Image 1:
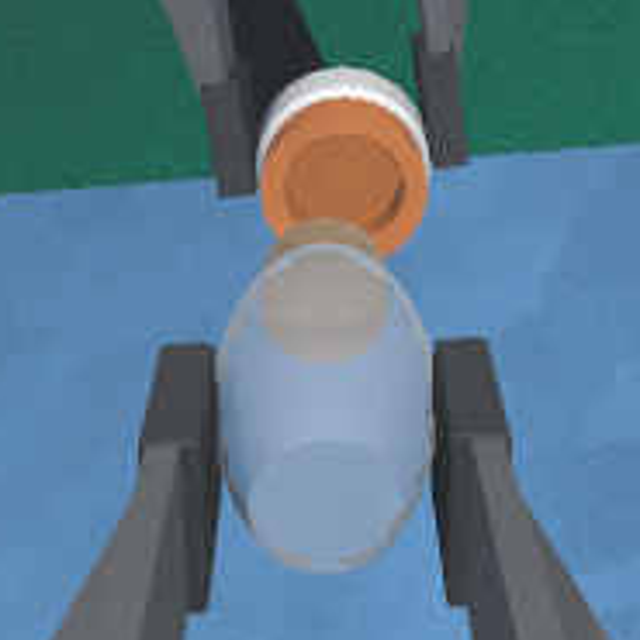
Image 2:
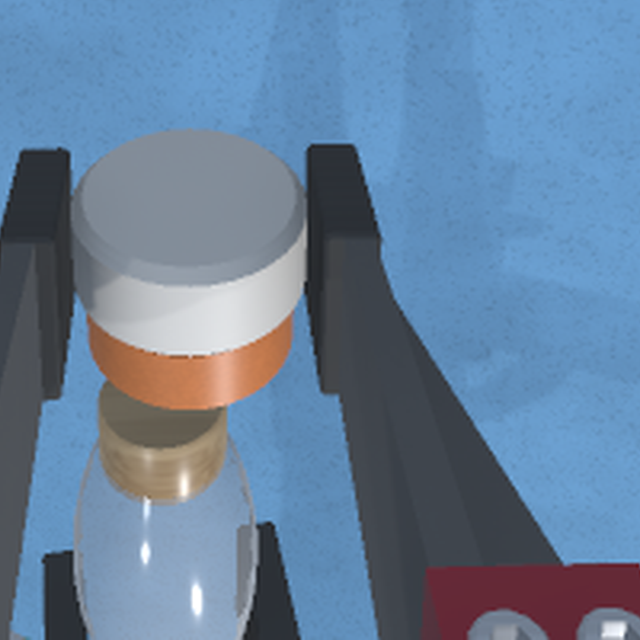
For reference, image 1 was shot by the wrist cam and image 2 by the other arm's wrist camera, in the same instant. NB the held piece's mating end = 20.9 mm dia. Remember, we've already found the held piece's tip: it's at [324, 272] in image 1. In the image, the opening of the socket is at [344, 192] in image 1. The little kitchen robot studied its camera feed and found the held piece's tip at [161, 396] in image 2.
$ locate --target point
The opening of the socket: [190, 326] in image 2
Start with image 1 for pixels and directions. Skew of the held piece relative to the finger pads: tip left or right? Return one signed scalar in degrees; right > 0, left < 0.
0

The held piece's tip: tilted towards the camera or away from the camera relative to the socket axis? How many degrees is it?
0°

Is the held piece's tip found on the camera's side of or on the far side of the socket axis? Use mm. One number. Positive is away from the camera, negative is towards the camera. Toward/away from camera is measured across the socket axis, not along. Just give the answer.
6.0

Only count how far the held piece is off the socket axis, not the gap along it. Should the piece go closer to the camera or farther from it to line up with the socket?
Closer

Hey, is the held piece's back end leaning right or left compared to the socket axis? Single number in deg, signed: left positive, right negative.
0
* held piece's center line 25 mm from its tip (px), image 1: [324, 348]
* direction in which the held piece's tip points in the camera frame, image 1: [-0.04, -0.29, 0.96]
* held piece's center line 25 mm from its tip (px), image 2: [164, 506]
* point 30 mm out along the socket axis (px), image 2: [192, 471]
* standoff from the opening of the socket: 19.9 mm
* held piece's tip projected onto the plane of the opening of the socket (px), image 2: [159, 300]
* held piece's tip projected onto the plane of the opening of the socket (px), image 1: [323, 222]
